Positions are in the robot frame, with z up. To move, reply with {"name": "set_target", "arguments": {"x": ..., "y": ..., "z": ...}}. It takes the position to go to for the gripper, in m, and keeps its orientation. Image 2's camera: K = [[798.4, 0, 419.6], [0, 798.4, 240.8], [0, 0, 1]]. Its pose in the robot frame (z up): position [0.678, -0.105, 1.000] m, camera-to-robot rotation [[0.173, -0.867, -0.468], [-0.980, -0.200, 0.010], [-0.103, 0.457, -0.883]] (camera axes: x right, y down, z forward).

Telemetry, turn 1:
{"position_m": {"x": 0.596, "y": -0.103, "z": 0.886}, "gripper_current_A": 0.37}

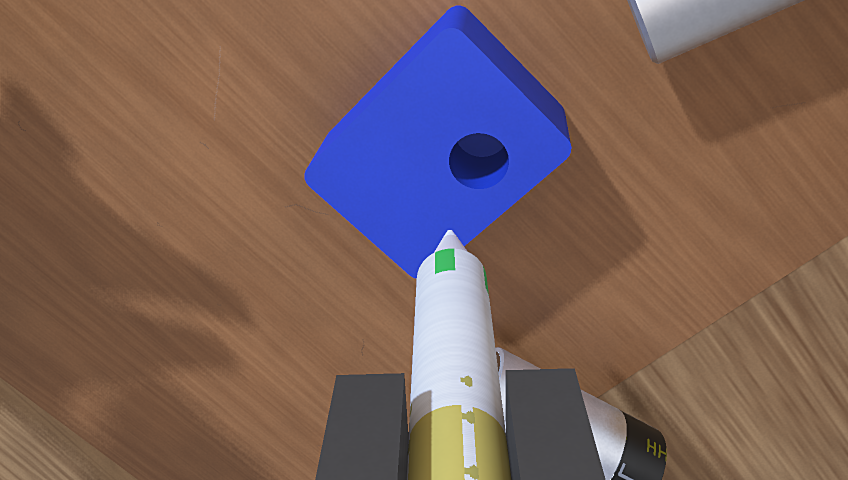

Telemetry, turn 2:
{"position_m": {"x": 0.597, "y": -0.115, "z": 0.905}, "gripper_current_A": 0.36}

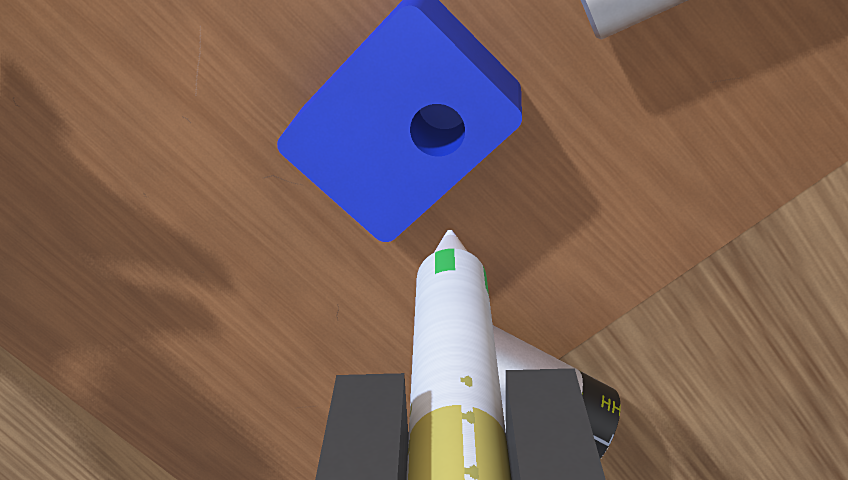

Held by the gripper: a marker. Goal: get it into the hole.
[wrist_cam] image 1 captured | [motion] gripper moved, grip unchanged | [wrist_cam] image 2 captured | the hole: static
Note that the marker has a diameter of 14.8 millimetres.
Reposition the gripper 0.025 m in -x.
{"name": "set_target", "arguments": {"x": 0.572, "y": -0.115, "z": 0.905}}
